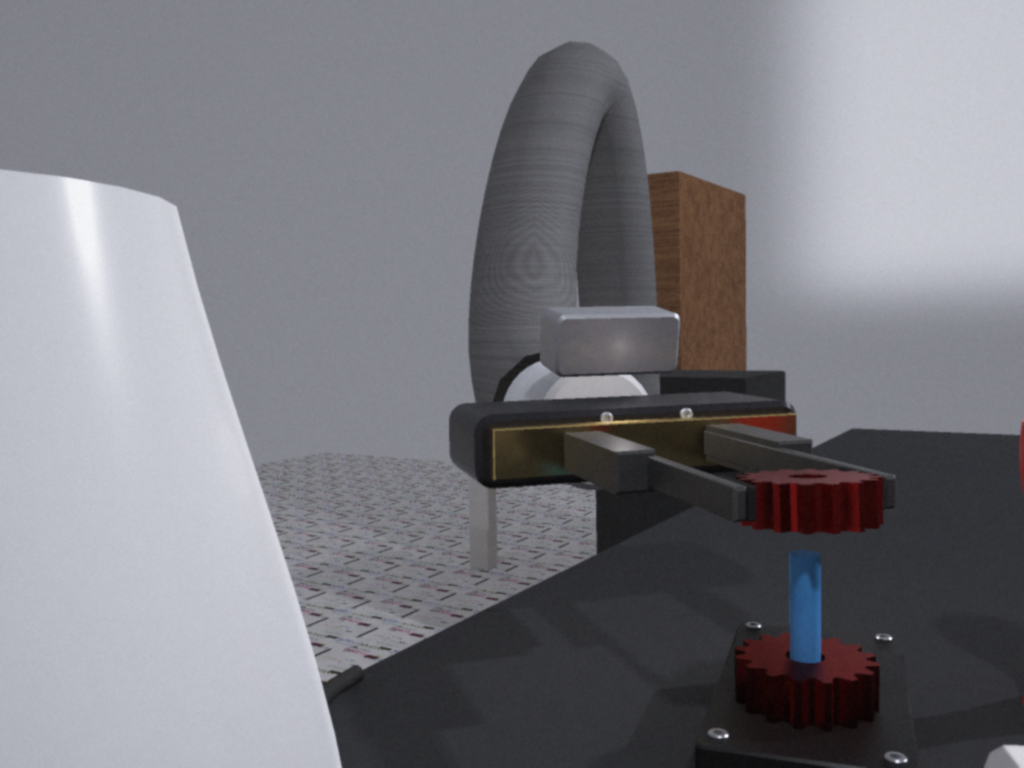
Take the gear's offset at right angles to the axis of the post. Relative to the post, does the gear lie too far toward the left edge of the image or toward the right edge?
It lies too far toward the right edge.
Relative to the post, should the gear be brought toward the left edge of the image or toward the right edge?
It should be brought toward the left edge.
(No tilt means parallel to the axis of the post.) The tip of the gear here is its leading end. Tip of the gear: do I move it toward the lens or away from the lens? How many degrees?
Away from the lens, 2.9°
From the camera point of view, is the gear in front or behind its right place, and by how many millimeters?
Behind, 2.4 mm
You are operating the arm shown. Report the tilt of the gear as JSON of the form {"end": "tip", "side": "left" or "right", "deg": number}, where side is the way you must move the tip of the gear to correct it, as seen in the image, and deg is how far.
{"end": "tip", "side": "left", "deg": 1.7}
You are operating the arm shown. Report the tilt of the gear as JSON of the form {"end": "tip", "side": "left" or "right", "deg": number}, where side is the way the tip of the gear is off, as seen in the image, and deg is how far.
{"end": "tip", "side": "right", "deg": 1.7}
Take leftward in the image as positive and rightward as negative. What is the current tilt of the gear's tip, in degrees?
-1.7°
